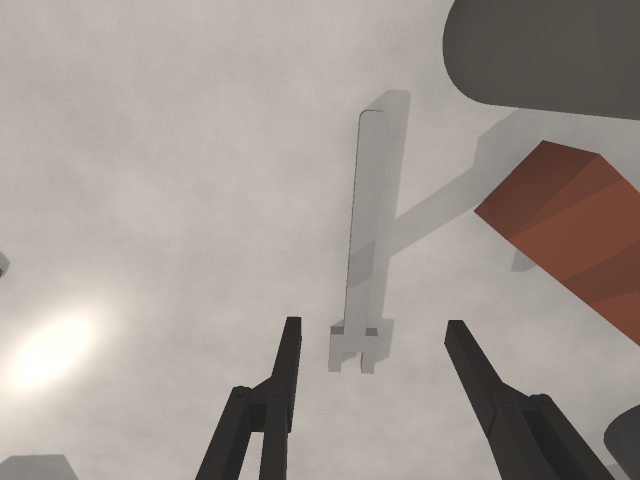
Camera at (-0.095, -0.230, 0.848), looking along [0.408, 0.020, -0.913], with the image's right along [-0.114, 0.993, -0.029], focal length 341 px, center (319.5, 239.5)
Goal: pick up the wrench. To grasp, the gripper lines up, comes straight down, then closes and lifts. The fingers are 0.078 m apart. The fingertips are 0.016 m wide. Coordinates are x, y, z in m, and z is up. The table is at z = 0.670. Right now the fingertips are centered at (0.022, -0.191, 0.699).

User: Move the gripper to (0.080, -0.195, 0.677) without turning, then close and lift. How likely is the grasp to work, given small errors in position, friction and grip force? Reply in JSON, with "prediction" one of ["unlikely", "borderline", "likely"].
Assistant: {"prediction": "borderline"}
